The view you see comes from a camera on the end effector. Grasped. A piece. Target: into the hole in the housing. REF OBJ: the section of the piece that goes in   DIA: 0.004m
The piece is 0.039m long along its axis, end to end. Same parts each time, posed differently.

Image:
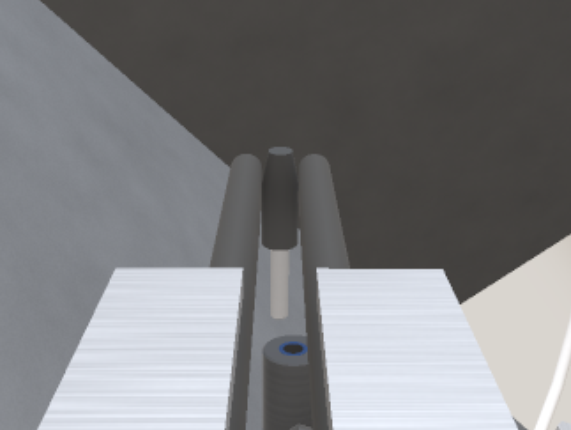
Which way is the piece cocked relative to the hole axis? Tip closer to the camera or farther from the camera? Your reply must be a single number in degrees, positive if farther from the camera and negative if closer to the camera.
5

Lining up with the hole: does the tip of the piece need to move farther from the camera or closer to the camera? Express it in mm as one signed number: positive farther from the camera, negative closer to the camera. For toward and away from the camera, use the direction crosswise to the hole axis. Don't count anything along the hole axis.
0.1

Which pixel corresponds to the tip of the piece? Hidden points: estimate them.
(279, 316)

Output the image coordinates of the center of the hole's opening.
(293, 348)

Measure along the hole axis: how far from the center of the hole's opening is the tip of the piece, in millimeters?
7.9 mm

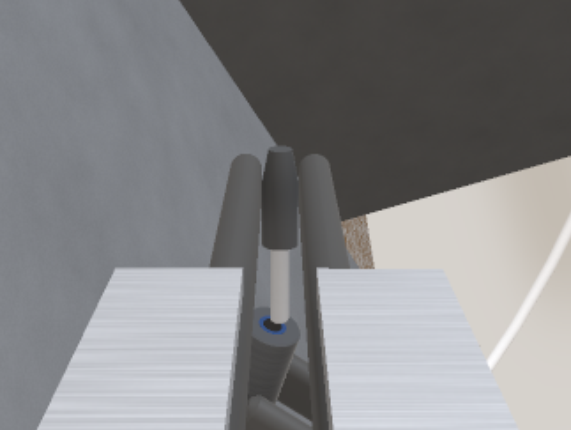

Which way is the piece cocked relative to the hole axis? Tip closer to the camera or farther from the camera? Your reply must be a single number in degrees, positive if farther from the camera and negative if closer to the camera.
-8

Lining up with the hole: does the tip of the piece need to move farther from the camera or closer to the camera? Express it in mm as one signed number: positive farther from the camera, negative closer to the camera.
8.8

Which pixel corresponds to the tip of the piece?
(279, 321)

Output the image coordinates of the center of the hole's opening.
(272, 325)

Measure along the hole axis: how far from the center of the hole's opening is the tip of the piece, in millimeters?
7.9 mm

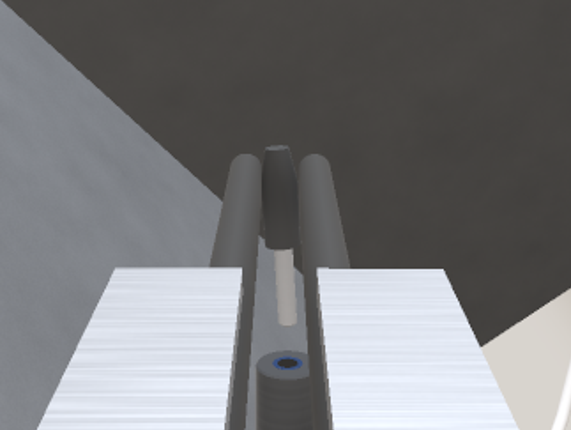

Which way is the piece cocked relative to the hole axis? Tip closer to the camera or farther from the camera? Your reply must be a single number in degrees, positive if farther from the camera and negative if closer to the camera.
0

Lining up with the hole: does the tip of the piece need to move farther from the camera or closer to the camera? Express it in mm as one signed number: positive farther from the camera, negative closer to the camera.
-1.1

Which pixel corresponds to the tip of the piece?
(288, 324)

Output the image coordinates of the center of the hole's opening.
(287, 363)

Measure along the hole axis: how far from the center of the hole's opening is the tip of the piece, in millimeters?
8.4 mm

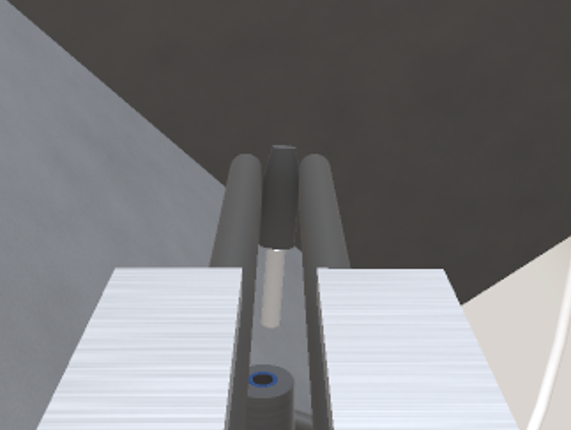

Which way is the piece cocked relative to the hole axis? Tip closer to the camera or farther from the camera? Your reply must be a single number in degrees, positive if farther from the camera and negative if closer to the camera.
-7

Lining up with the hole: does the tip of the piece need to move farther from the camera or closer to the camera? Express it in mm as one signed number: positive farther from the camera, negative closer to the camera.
-0.1

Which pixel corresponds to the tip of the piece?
(269, 326)

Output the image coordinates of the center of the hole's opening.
(262, 379)

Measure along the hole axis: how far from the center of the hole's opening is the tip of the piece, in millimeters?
12.5 mm

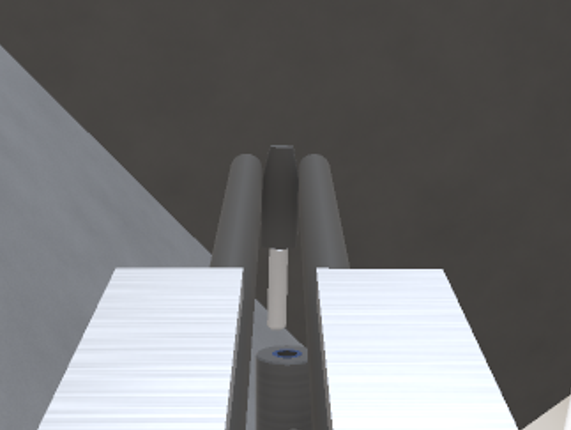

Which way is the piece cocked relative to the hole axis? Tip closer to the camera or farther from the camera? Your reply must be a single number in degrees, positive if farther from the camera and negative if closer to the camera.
3

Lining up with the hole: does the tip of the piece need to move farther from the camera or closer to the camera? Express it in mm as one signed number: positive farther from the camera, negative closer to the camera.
5.0

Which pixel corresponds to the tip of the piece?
(276, 328)

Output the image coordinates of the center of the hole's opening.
(287, 353)

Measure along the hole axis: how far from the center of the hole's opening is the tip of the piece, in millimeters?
6.9 mm

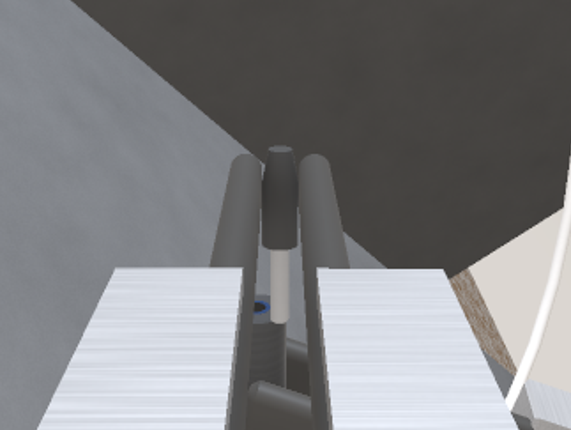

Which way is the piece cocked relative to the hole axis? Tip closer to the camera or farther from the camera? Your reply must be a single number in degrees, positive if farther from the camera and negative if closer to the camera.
-2

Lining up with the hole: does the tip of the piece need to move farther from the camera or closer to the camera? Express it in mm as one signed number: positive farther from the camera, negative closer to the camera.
8.0

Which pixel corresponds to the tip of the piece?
(279, 321)

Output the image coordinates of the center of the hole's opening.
(255, 307)

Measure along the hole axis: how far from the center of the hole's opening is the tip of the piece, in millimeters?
0.7 mm

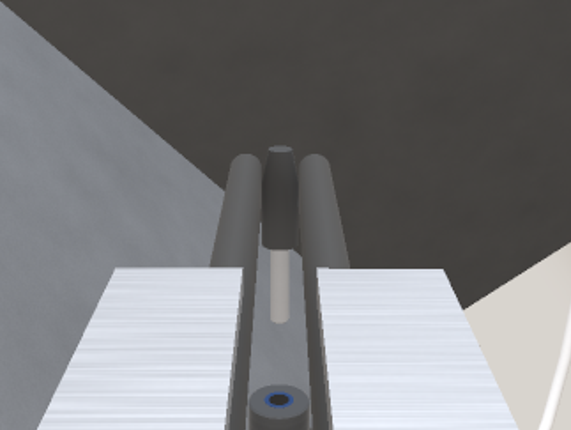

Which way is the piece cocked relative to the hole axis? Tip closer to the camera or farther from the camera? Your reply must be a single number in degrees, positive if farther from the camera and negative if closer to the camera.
0

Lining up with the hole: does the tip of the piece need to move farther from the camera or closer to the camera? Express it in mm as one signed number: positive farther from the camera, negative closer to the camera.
0.0

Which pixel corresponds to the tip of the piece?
(279, 321)

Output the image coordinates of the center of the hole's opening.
(279, 399)

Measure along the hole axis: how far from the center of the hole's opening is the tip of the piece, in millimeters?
19.1 mm
